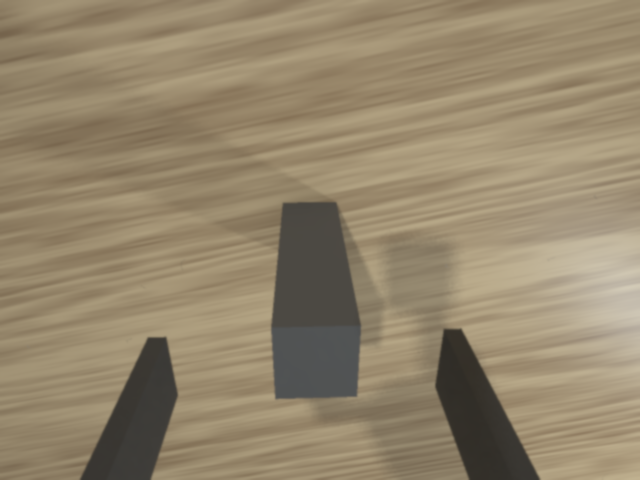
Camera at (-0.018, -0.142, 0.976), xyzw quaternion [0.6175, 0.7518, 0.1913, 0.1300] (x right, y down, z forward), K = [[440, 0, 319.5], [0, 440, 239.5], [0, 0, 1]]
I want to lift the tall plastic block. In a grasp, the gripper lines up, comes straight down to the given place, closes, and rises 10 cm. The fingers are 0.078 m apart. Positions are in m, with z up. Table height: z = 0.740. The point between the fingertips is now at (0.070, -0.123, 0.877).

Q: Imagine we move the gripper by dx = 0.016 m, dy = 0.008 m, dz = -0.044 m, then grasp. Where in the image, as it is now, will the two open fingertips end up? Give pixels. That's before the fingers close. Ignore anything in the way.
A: (220, 321) and (414, 316)

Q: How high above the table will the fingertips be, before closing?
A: 0.093 m

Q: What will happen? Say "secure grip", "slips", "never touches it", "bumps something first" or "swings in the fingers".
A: secure grip

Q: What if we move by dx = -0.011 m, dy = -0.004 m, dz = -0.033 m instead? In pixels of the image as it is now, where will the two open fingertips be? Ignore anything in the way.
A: (188, 273) and (413, 268)

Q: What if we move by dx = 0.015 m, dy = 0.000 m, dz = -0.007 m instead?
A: (175, 385) and (418, 378)

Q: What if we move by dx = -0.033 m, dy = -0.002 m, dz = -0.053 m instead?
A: (211, 195) and (422, 191)
